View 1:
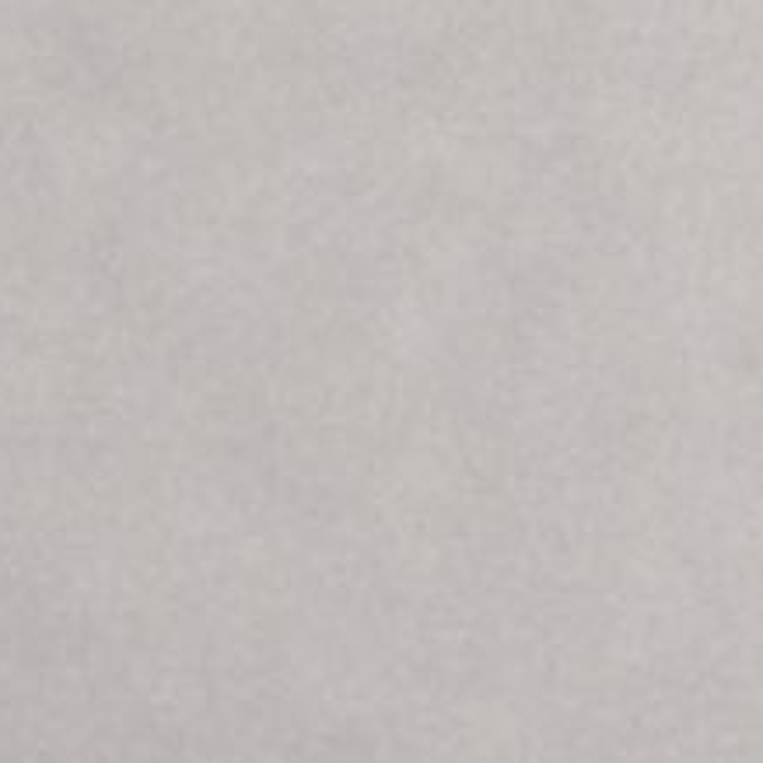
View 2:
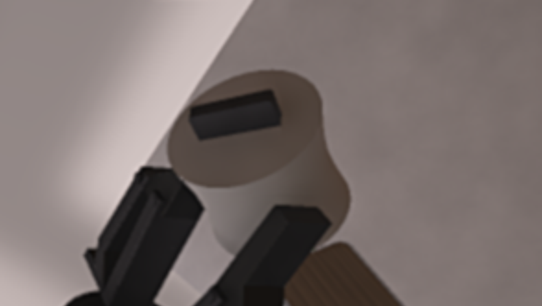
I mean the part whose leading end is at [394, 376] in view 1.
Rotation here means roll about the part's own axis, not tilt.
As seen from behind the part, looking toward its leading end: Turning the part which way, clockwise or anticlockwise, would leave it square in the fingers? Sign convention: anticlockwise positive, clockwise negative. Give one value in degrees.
-32

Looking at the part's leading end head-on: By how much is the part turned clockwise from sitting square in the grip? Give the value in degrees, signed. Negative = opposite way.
32

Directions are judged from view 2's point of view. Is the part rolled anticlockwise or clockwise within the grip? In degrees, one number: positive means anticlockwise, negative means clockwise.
-32
